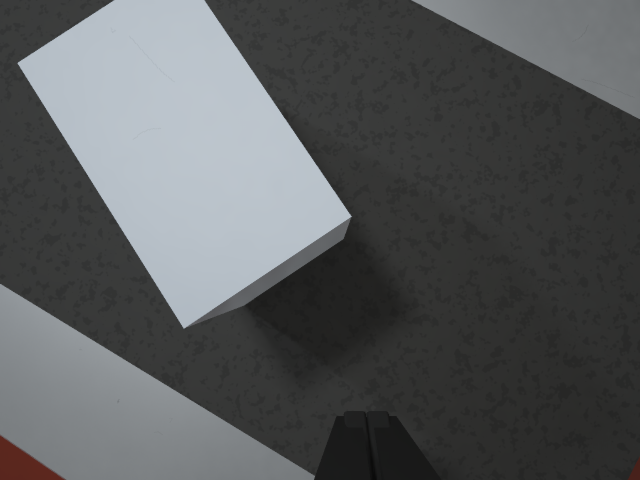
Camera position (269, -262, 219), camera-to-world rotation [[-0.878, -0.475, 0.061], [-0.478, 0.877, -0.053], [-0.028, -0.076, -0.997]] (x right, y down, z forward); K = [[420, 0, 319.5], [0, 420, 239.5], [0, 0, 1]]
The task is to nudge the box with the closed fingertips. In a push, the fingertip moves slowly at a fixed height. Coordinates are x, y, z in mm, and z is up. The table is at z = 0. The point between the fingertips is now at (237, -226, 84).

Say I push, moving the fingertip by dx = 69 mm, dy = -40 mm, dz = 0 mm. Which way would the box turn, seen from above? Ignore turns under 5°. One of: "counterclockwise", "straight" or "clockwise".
straight
